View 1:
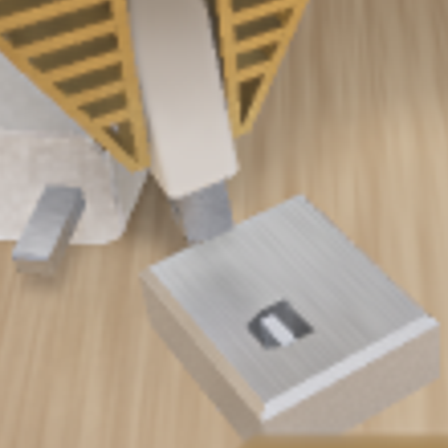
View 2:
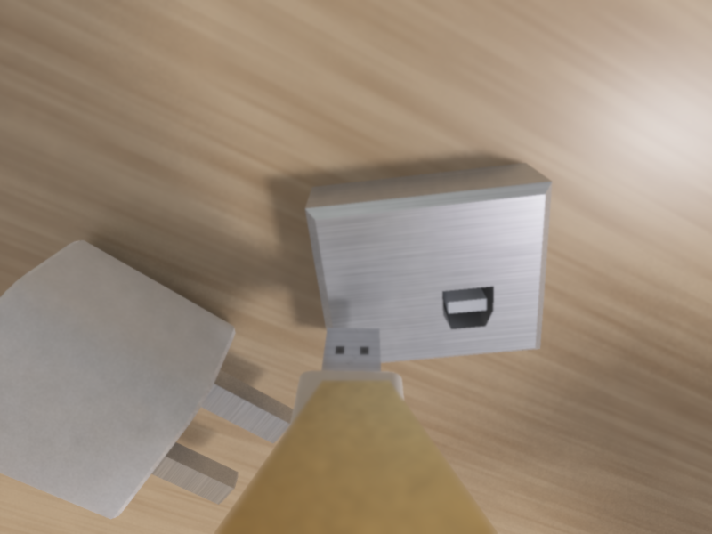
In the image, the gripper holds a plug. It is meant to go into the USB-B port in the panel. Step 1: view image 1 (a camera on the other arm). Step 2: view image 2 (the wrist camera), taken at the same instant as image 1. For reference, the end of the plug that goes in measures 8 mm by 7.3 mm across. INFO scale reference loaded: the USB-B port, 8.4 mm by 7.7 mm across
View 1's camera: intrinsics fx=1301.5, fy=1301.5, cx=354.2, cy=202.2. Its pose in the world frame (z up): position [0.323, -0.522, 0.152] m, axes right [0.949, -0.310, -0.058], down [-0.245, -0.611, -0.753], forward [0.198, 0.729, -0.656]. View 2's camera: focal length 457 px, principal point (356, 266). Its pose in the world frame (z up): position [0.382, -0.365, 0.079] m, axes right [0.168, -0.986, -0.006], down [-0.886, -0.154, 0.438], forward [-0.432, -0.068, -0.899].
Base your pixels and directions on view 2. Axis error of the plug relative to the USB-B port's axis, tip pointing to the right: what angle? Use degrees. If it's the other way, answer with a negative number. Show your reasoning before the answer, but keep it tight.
Tip at (353, 346)
10 mm back along its center line: (351, 391)
If it were straight, that would be at (352, 389)
The difference has a component of 1.7 px to the left
At about 7.18 px/mm, that's 1.7 / 7.18 = 0.2 mm
Its back end leans asin(0.2 / 10) = 1° that way, so its tip points to the right
Final answer: +1
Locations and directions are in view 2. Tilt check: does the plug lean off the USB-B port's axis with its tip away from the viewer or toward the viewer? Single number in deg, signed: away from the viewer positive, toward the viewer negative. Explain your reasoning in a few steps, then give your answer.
If it were straight, the plug would be seen about 36° from end-on
It's seen about 38° from end-on
Its back end leans 38 - 36 = 2° away from the viewer, so its tip points toward the viewer
Final answer: -2
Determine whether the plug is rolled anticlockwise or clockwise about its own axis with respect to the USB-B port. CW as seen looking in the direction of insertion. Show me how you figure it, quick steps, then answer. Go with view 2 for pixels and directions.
Across its tip, its midline runs from (328, 345) to (378, 346)
Matched to the USB-B port, that would run from (328, 348) to (378, 344)
So it's rolled about 7° clockwise
Final answer: clockwise
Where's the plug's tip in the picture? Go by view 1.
(203, 224)
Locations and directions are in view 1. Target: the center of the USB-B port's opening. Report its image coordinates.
(277, 325)
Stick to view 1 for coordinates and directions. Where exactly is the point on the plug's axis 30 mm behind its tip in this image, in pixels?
(166, 64)
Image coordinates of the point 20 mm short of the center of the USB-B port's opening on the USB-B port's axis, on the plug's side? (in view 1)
(263, 225)
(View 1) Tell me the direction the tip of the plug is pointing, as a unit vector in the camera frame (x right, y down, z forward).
[0.09, 0.75, 0.65]
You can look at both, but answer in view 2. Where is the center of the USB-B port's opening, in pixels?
(468, 308)
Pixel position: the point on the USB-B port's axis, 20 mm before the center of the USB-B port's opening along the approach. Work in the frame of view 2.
(501, 389)
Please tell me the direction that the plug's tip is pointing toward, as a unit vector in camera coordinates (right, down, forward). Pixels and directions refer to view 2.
[0.02, -0.47, 0.88]
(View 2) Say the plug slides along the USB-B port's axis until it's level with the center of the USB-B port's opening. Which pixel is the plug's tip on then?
(353, 322)
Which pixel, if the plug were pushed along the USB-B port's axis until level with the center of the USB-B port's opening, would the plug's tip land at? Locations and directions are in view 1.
(209, 256)
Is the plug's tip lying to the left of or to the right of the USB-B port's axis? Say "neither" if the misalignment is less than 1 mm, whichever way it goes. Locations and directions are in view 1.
left
